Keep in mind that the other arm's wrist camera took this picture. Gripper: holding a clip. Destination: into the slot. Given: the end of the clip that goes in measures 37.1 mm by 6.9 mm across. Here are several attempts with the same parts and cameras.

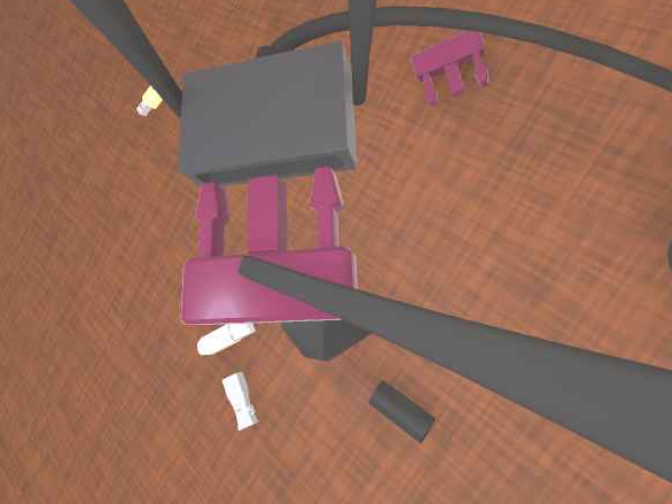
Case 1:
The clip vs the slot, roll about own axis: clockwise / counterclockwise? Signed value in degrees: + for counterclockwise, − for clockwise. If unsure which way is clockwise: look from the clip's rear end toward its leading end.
0.0
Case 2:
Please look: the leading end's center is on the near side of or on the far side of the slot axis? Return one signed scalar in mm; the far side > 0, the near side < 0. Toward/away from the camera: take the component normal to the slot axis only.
0
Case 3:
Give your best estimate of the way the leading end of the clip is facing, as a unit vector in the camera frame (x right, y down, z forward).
[-0.03, -0.97, 0.25]

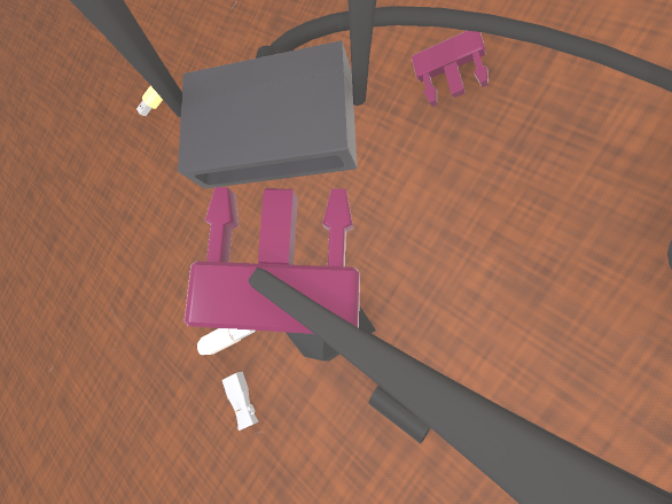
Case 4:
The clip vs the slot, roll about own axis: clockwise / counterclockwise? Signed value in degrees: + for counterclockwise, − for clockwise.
-8.0
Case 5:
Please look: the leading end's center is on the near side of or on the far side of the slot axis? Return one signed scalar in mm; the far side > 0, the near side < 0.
3
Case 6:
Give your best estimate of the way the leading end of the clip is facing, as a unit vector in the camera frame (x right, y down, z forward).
[0.05, -0.98, 0.22]

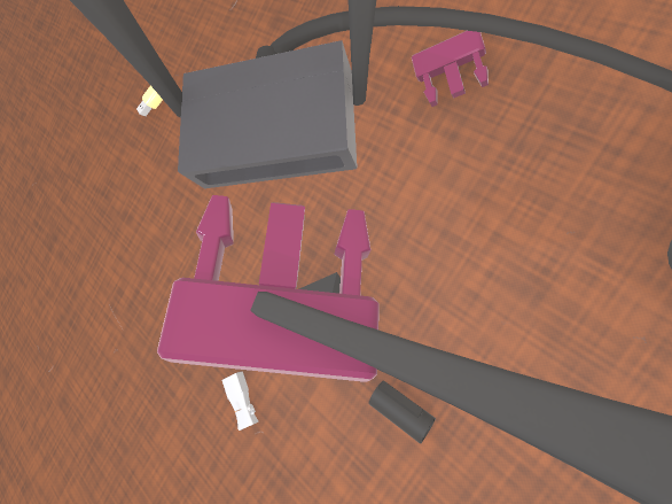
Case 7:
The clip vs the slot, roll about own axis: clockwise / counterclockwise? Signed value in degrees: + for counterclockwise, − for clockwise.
-17.9
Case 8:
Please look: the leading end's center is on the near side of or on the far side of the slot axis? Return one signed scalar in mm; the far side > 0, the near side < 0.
-8
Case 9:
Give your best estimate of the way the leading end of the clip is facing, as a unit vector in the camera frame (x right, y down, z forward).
[0.09, -0.91, 0.40]

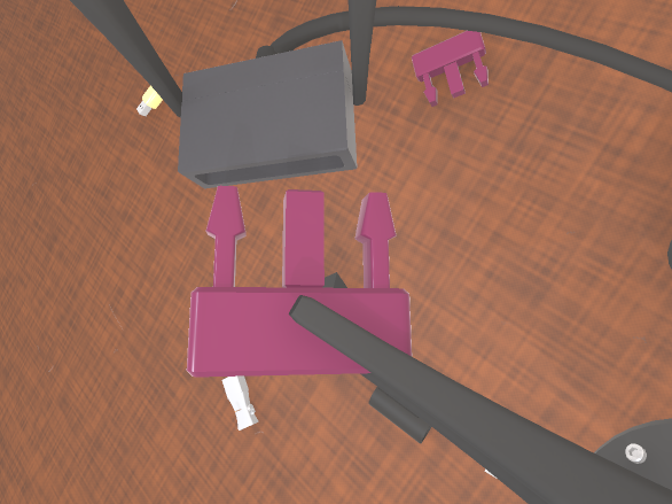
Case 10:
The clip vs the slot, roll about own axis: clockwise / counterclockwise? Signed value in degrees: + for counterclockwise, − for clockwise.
-23.8
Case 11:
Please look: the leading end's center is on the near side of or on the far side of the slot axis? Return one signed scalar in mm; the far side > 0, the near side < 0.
-18
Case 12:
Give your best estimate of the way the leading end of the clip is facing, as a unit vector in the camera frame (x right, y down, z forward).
[0.00, -0.98, 0.19]

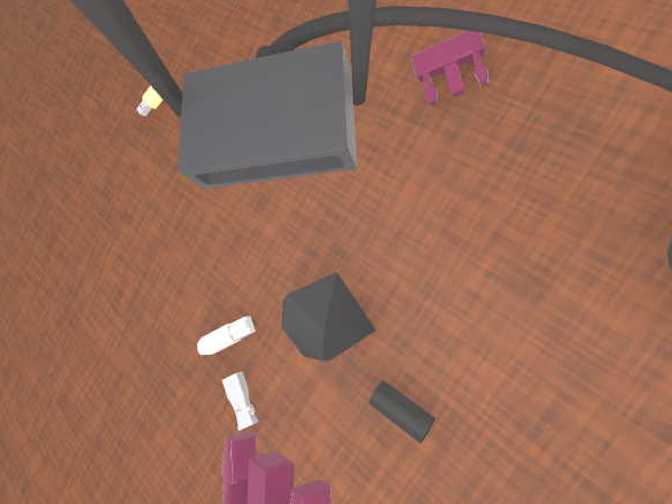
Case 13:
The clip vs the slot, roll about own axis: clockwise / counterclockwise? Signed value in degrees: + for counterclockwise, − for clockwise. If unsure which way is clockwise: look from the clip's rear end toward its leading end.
38.6
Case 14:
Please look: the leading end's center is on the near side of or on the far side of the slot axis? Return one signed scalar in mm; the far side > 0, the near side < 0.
2
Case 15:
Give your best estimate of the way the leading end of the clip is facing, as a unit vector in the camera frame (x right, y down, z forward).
[0.03, -0.99, 0.12]

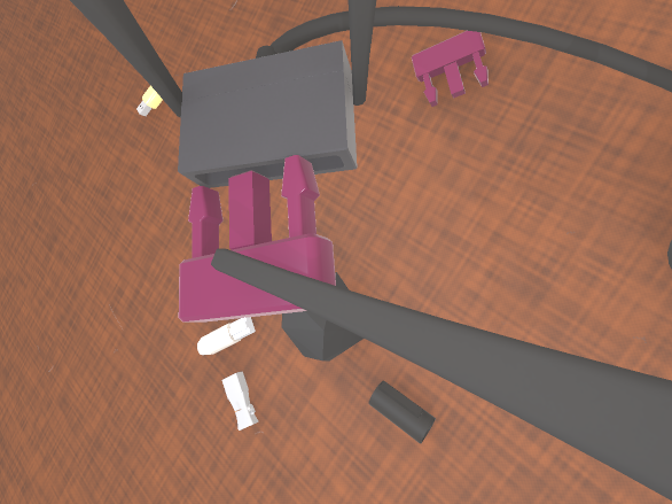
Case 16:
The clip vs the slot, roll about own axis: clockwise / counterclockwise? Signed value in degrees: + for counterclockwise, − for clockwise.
15.1
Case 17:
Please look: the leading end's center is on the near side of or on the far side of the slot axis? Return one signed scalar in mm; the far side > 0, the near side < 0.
2
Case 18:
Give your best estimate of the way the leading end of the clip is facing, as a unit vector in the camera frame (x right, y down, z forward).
[-0.07, -0.96, 0.26]

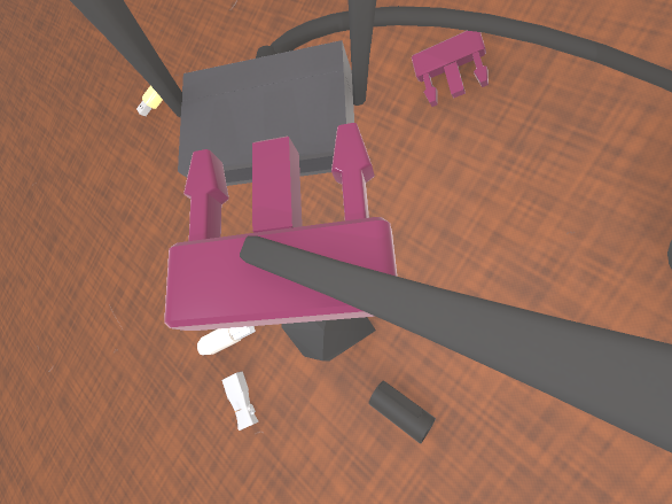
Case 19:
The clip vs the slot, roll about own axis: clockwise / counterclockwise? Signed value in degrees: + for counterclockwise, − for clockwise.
-1.7
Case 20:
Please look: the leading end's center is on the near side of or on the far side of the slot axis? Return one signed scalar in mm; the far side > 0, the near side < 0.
-21
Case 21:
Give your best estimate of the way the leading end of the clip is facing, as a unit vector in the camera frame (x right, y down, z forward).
[-0.05, -0.95, 0.32]
